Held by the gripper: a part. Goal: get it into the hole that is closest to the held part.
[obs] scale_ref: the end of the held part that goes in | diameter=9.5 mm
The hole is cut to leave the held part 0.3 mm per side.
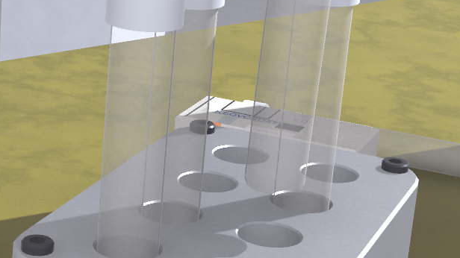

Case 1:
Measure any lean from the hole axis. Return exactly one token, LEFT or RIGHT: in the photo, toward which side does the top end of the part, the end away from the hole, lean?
RIGHT
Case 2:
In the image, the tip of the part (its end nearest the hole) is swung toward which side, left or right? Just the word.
left
